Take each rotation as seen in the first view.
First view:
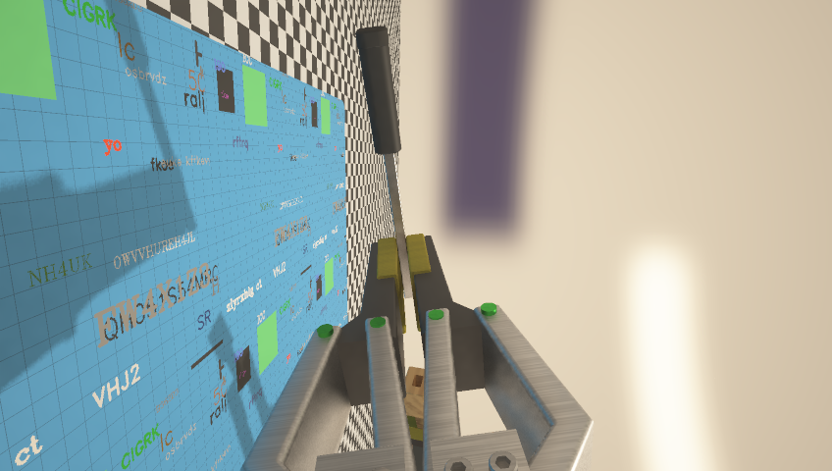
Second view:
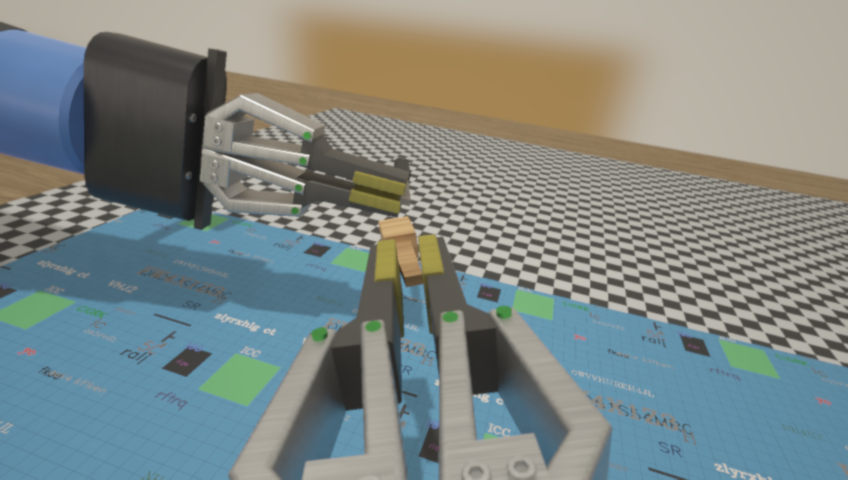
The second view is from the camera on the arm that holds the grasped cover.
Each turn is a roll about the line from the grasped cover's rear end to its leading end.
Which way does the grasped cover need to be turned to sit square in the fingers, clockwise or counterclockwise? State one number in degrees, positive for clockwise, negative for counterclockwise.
0
